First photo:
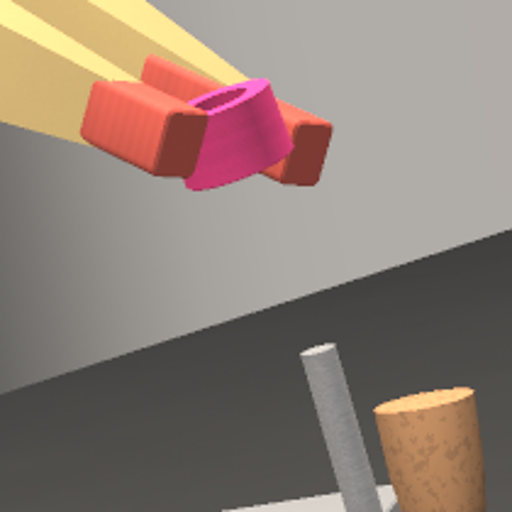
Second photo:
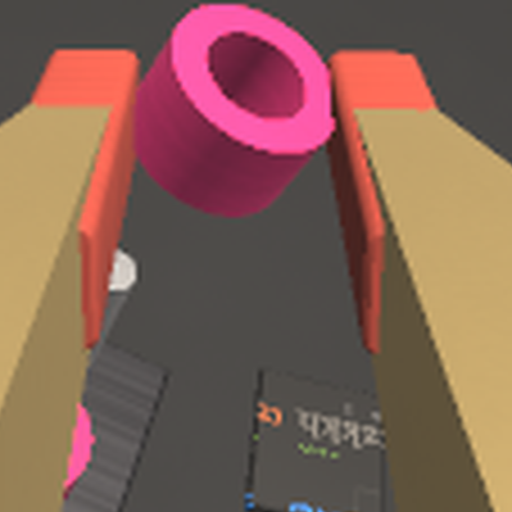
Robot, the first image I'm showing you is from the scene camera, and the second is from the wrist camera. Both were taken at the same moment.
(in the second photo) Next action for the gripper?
Tilt the held spacer's back end 6 deg to the left, pivoting on its leading end. Move the held spacer 3 mm to the left and 3 mm away from the viewer. Then guide it straight on.
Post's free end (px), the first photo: [317, 349]
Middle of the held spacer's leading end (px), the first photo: [240, 167]
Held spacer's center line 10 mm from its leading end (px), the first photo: [219, 114]
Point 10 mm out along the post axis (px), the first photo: [302, 294]
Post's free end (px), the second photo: [114, 270]
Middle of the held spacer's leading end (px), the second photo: [207, 142]
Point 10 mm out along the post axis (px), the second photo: [134, 228]
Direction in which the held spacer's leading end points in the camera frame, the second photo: [-0.43, 0.66, 0.62]
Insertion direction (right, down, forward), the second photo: [-0.32, 0.69, 0.65]
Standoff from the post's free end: 34 mm
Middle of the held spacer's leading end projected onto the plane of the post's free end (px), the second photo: [126, 298]
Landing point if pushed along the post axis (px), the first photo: [294, 355]

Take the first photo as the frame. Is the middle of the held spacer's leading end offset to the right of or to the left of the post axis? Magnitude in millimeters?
Left, 4 mm

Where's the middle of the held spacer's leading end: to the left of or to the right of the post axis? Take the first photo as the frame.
Left
